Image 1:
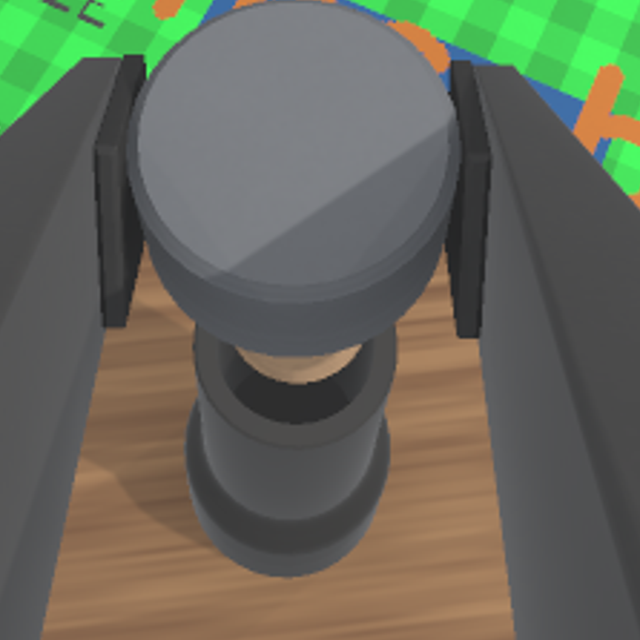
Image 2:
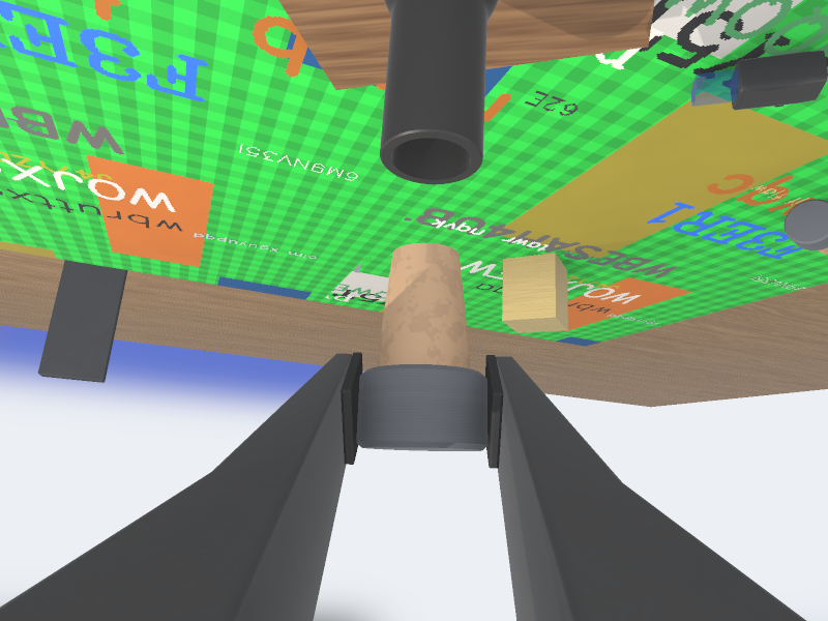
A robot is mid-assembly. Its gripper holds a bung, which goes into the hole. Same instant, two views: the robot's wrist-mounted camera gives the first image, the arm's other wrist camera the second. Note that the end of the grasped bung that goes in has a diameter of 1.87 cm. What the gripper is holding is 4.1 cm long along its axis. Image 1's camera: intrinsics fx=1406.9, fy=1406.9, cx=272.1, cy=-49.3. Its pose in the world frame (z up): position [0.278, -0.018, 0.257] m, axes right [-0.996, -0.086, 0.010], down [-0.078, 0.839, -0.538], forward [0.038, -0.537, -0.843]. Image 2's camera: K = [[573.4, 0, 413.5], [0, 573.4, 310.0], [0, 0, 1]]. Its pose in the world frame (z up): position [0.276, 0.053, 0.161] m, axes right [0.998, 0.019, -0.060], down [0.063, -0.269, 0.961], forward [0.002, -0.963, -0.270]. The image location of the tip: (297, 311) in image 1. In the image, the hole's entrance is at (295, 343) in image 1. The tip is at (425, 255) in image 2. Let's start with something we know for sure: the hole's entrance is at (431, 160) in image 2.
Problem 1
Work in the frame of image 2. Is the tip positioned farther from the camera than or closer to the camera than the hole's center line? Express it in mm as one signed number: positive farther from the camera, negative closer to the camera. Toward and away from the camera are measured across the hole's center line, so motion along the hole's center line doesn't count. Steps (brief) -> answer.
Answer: Image 2: tip at (425, 255), hole at (431, 160)
Image 1: tip at (297, 311), hole at (295, 343)
Let g be the gap along the axis, d the offset away from image 2's camera, and s the offset to the right in image 2
s ≈ 0.1 mm
In image 2 it looks 20.1 mm out along the axis: 0.86 g + 0.51 d = 20.1
In image 1 it looks 3.1 mm out along the axis: 0.29 g + 0.96 d - 0.02 s = 3.1
Solving: g = 26.1 mm, d = -4.7 mm
=> -4.7
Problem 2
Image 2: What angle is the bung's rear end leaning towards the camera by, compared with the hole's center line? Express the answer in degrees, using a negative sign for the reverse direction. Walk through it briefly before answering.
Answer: Tip at (425, 255)
30 mm back along its center line: (423, 393)
If it were straight, that would be at (417, 392)
The difference has a component of 0.2 px farther from the camera
At about 0.65 px/mm, that's 0.2 / 0.65 = 0.3 mm
Its rear end leans asin(0.3 / 30) = 1° that way, so its tip points closer to the camera
=> -1
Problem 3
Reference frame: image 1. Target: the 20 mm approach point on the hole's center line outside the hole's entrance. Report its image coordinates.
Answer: (299, 286)
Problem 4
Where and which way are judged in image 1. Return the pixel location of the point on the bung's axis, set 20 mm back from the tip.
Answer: (295, 238)
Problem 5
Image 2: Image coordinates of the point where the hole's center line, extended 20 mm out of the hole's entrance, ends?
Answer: (426, 238)
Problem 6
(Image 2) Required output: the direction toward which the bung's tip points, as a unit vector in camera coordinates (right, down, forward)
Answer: [0.03, -0.96, 0.26]
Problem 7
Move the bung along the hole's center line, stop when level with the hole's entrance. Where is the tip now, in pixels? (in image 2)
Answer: (432, 149)
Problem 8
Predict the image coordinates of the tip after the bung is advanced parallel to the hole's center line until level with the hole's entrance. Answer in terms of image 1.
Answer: (292, 383)
